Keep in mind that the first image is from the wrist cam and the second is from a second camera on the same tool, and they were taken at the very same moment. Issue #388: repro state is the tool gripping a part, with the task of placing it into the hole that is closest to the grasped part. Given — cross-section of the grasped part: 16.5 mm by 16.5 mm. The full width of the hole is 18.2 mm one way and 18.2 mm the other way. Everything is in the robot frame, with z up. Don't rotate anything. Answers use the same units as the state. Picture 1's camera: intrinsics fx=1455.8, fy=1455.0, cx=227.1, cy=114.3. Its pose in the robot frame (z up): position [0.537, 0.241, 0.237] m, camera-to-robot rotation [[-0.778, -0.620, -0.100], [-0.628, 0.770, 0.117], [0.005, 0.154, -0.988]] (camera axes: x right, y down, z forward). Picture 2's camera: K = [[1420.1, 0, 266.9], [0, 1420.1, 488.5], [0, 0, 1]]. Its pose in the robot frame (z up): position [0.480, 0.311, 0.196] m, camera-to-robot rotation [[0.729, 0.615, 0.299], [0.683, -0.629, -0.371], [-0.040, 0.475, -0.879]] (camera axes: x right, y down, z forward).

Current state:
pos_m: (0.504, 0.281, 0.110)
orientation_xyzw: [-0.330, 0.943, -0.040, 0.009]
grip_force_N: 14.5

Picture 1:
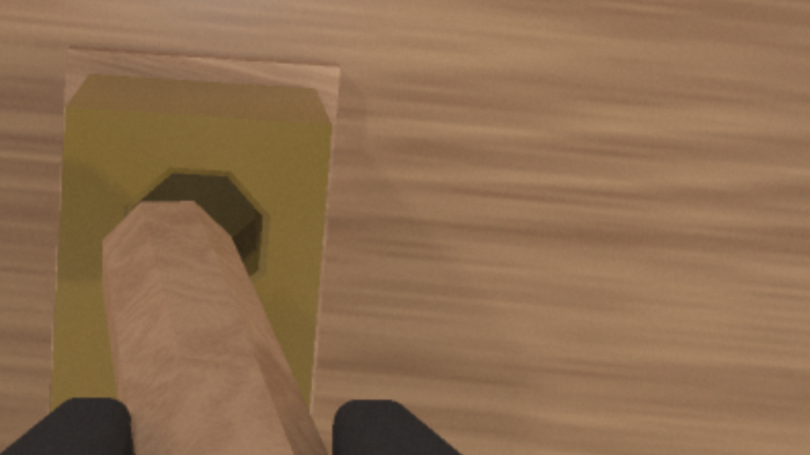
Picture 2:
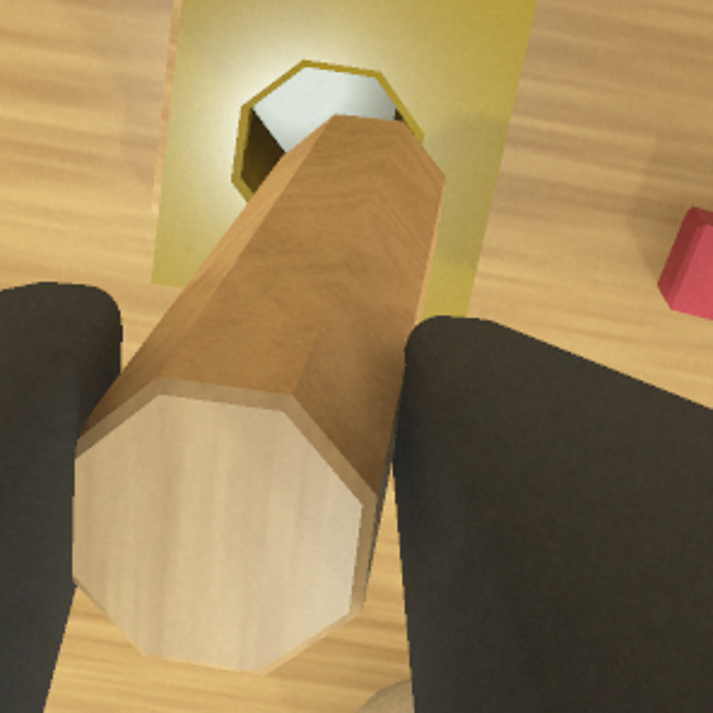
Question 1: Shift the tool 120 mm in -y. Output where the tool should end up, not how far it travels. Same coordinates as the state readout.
(0.504, 0.161, 0.110)
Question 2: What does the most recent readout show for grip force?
14.5 N
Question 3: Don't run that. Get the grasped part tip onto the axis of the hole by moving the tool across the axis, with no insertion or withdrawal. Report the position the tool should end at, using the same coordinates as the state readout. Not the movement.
(0.501, 0.279, 0.110)
